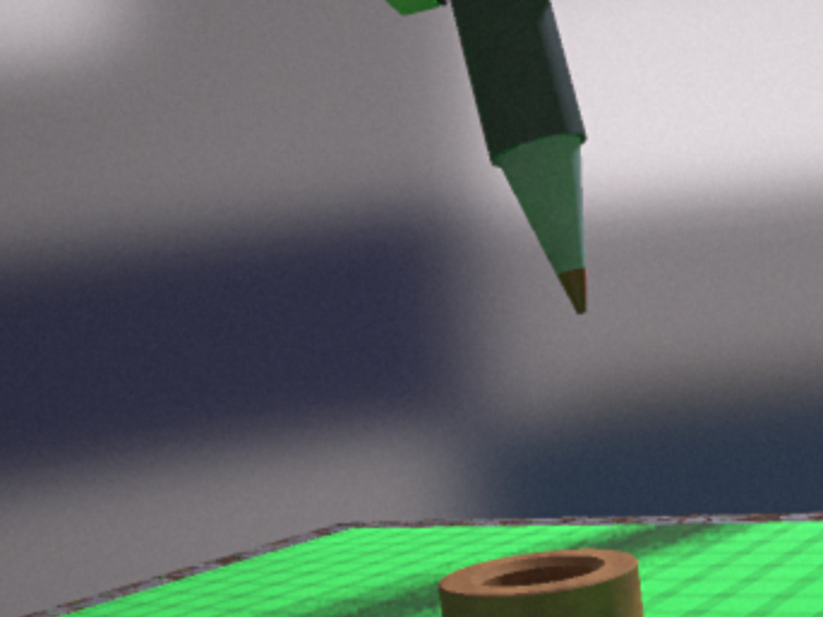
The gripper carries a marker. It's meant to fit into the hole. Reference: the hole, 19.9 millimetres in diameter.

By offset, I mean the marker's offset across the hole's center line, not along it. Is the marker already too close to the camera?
No

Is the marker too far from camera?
Yes

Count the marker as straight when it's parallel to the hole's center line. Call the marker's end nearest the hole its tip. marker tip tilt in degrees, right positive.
9

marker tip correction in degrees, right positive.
-9

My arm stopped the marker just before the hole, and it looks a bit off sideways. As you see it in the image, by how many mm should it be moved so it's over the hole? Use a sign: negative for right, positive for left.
+12 mm

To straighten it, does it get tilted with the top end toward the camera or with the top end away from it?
Top toward

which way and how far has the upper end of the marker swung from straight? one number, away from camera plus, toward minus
+4°
